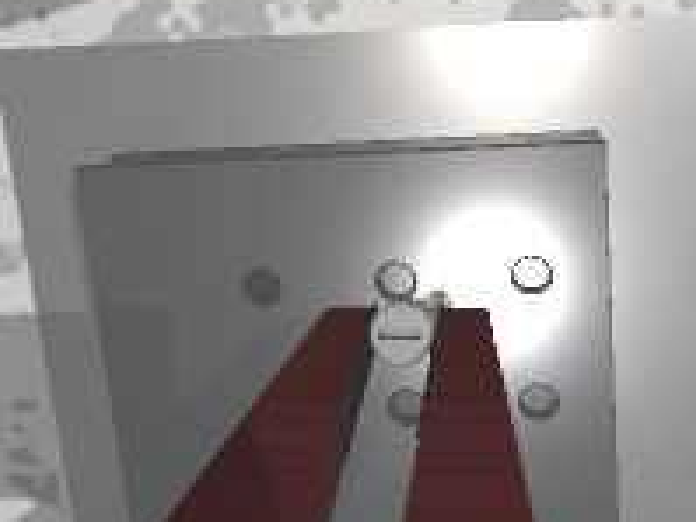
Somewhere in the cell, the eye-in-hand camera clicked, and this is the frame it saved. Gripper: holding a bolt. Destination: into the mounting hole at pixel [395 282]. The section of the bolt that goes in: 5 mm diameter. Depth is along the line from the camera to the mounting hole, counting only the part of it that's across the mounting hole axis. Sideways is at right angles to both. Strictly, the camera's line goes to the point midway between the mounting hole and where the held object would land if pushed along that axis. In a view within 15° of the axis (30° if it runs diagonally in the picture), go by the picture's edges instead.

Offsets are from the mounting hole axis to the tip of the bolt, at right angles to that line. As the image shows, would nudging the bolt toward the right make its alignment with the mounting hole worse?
Yes

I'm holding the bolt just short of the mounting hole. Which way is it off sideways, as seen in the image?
Right.

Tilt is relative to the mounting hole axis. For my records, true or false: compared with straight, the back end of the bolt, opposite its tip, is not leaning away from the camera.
True

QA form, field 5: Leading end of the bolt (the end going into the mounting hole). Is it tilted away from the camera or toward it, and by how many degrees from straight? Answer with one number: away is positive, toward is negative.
3°

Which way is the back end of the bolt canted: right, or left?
It's canted left.

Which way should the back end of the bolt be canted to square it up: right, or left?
It should be canted right.
